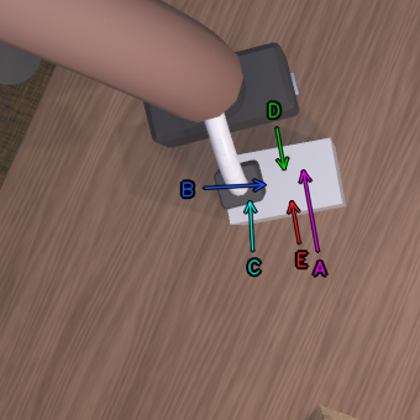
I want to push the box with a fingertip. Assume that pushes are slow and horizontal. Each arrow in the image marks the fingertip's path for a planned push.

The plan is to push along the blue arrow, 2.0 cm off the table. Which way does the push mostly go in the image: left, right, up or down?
right

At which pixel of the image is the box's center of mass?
[285, 183]

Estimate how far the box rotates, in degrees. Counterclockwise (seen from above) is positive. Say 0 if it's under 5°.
0
